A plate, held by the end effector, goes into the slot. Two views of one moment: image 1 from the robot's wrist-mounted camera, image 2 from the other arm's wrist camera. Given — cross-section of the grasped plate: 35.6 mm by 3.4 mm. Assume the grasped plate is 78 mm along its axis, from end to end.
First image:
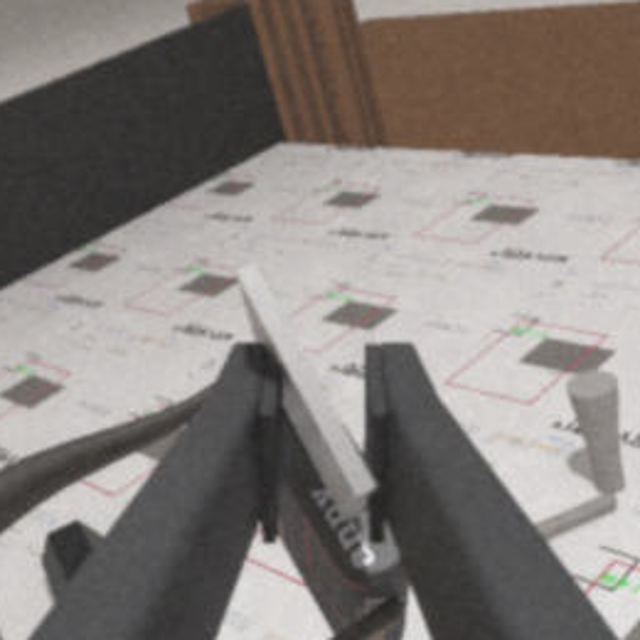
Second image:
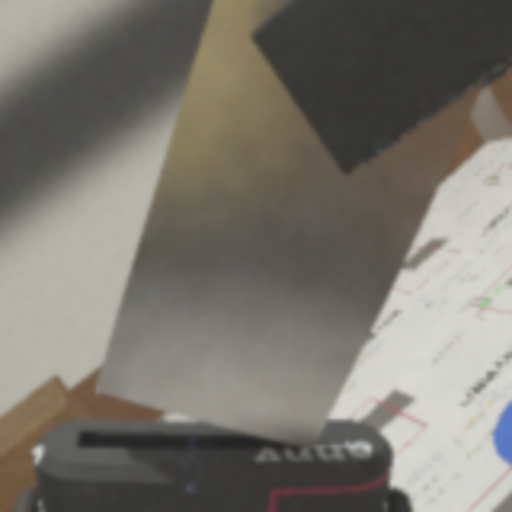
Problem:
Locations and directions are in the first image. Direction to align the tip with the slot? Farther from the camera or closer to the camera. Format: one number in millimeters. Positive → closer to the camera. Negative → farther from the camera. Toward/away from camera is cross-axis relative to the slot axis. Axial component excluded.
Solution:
-2.7

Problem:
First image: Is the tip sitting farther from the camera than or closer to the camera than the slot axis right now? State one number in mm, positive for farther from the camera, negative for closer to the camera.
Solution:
-2.7

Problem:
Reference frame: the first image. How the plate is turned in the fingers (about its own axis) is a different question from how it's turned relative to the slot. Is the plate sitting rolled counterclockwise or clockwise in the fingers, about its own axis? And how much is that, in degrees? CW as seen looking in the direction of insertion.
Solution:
counterclockwise, 28°

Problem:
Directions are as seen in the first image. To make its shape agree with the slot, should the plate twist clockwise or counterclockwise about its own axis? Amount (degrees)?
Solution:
counterclockwise, 2°

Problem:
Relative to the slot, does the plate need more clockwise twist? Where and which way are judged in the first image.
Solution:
No.

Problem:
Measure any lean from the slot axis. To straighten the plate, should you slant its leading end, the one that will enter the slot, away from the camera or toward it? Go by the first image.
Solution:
toward
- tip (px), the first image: [310, 439]
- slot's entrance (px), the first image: [313, 439]
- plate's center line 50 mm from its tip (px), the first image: [307, 405]
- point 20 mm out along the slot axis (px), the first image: [309, 395]
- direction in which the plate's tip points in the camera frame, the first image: [0.00, 0.26, 0.97]
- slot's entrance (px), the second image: [192, 440]
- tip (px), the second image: [205, 416]
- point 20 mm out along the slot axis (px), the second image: [190, 330]
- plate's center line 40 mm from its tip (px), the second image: [294, 193]
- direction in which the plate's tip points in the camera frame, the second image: [-0.30, 0.88, 0.36]
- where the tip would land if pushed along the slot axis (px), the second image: [205, 445]
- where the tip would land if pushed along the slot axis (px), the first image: [311, 451]
